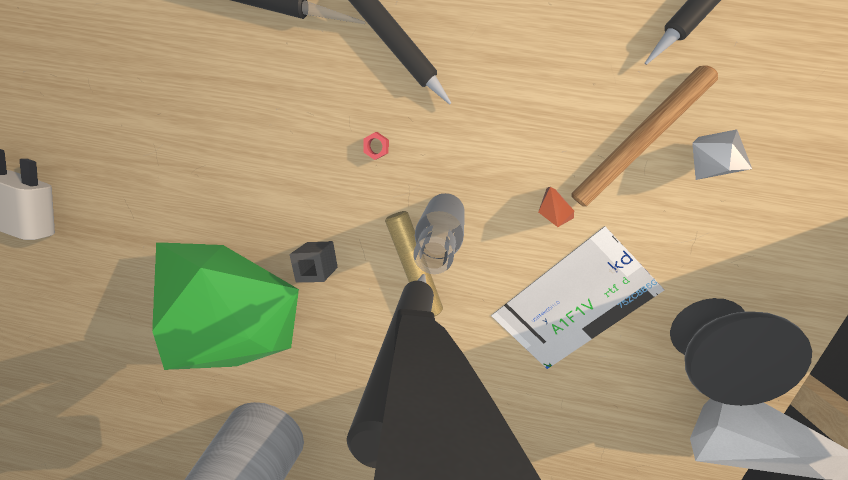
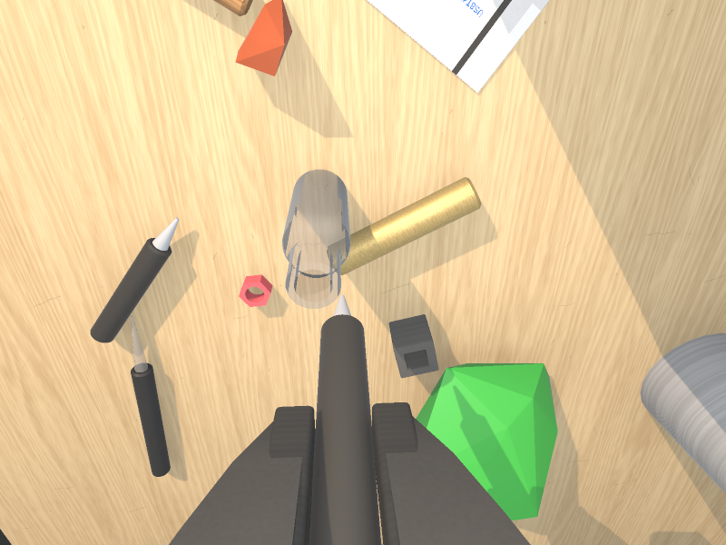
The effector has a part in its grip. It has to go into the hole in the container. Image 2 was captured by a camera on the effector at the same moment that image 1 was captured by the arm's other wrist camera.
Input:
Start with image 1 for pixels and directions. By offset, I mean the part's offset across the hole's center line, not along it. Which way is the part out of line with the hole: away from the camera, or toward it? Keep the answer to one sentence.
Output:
It is out of line away from the camera.

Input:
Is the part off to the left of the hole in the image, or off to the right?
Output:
It's off to the left.

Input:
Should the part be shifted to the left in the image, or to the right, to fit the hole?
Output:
It should be shifted to the right.

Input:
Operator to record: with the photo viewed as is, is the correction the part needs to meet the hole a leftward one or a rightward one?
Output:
Rightward
